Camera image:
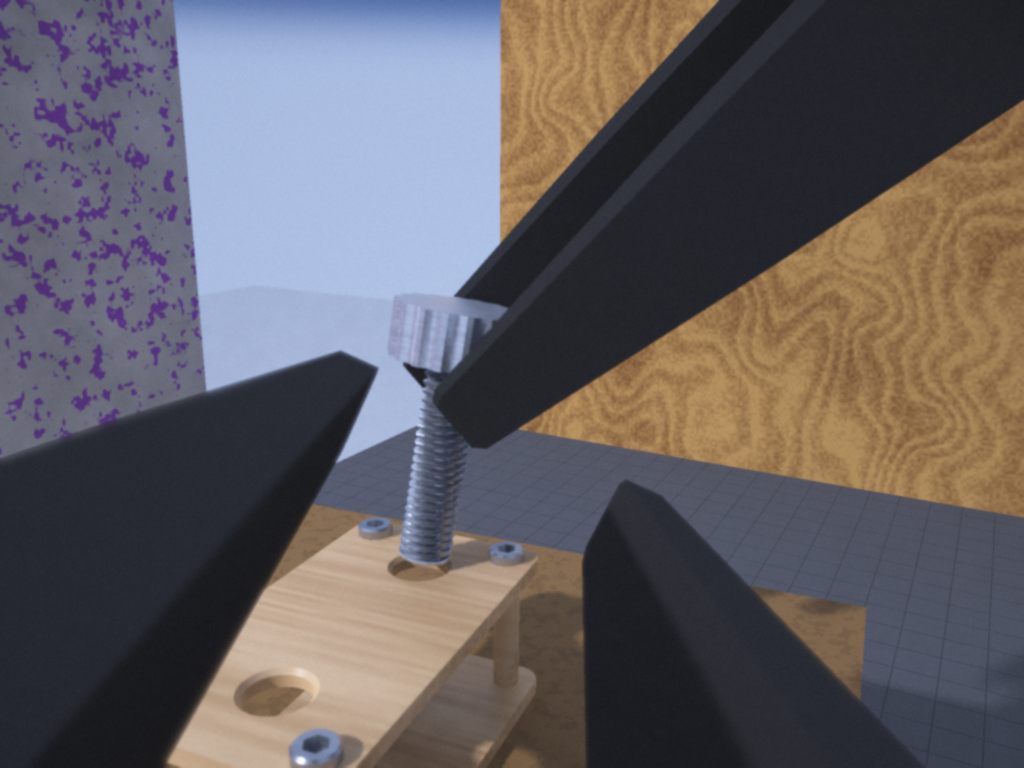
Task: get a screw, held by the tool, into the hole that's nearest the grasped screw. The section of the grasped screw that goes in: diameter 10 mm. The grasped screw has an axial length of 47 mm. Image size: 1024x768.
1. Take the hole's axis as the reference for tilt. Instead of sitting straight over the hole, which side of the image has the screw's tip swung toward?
Left

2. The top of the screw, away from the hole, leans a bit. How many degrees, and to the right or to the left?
9.1° to the right

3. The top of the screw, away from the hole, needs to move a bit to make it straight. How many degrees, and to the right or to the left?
9.1° to the left

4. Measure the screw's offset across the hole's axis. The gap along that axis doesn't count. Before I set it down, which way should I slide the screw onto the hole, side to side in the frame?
Left

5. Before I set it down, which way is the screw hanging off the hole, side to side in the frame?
Right

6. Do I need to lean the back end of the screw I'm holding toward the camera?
Yes.

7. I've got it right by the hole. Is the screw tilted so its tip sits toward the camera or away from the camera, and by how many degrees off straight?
Tip toward the camera, 1.9°
